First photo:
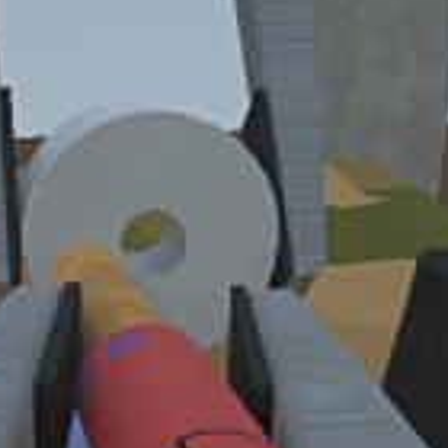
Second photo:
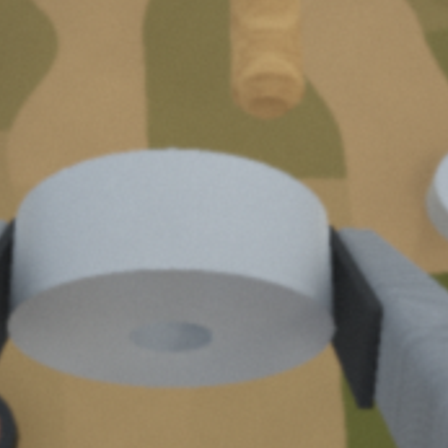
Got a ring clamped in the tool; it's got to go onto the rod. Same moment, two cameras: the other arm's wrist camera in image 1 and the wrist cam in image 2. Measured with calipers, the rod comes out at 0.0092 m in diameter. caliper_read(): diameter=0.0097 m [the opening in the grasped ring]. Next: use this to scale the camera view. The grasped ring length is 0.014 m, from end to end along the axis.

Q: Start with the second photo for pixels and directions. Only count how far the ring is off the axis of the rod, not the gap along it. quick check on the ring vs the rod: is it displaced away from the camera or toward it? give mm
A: toward the camera, 0.7 mm
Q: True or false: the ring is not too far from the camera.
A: True
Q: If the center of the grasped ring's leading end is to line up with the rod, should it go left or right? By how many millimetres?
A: right, 11.9 mm
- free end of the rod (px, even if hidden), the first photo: [84, 275]
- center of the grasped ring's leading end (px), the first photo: [153, 243]
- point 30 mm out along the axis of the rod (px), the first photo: [60, 227]
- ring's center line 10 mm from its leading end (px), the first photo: [140, 226]
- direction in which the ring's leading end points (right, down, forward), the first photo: [0.19, 0.36, -0.91]
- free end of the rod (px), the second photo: [268, 107]
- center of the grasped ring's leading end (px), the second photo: [172, 231]
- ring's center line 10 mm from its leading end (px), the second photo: [172, 308]
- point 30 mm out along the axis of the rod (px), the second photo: [273, 331]
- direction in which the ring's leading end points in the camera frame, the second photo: [0.00, -0.92, 0.39]
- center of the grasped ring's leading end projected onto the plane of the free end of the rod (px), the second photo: [174, 105]
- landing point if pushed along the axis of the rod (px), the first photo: [178, 273]
